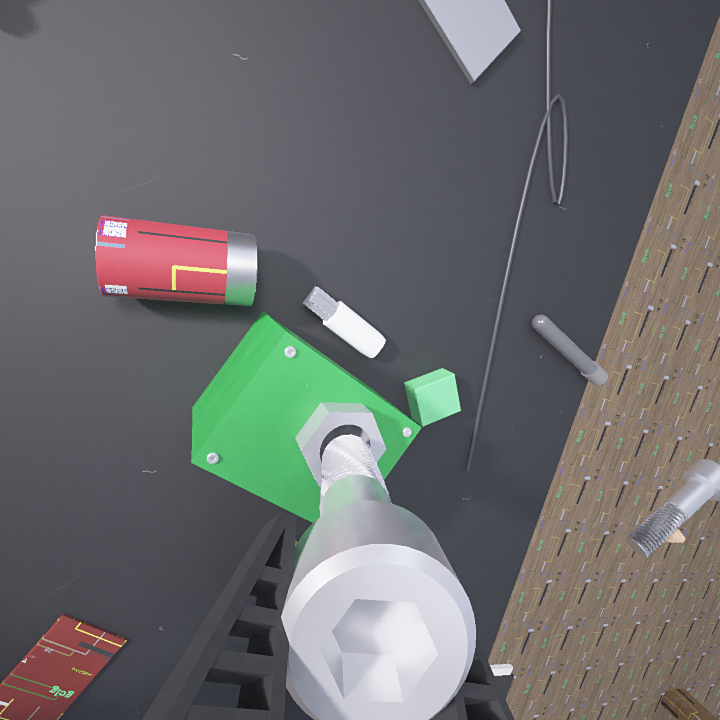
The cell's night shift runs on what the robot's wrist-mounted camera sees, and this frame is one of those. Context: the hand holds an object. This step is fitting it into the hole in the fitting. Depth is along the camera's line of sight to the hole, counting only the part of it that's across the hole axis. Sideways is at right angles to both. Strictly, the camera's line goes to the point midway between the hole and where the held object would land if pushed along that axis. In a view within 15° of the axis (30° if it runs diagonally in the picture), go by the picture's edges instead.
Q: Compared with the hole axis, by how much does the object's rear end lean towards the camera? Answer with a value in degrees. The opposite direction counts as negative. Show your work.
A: Tip at x=347, y=459
50 mm back along its center line: x=356, y=511
If it were straight, that would be at x=405, y=537
The difference has a component of 43.9 px nearer to the camera
At about 2.88 px/mm, that's 43.9 / 2.88 = 15.2 mm
Its rear end leans asin(15.2 / 50) = 18° that way, so its tip points further from the camera
Answer: 18
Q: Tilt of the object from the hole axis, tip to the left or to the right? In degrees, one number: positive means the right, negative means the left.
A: 7
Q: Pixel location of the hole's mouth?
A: x=345, y=449
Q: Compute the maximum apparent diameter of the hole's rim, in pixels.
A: 54 px
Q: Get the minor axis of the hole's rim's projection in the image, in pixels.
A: 46 px
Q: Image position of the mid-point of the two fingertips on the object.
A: x=358, y=542
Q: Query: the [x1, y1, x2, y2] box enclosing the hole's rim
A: [319, 424, 370, 474]
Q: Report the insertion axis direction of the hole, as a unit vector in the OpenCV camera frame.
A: [-0.35, -0.23, 0.91]
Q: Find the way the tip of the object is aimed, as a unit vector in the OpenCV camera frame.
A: [-0.08, -0.05, 1.00]
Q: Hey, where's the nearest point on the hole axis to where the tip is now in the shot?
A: x=351, y=456
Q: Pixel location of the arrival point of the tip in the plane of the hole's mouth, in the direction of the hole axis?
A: x=342, y=451
